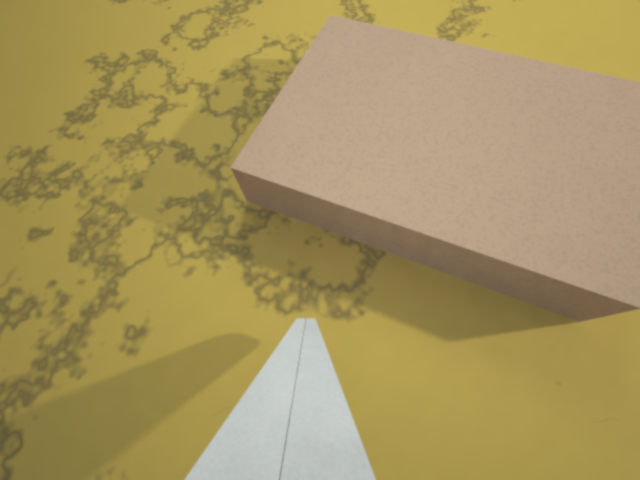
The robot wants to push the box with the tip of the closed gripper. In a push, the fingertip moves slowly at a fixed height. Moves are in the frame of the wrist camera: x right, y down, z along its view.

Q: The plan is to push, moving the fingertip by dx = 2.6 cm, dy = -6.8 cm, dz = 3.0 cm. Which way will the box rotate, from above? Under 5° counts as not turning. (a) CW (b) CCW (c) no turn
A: a

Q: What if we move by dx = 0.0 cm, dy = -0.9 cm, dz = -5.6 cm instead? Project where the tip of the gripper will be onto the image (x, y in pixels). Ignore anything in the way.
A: [295, 351]
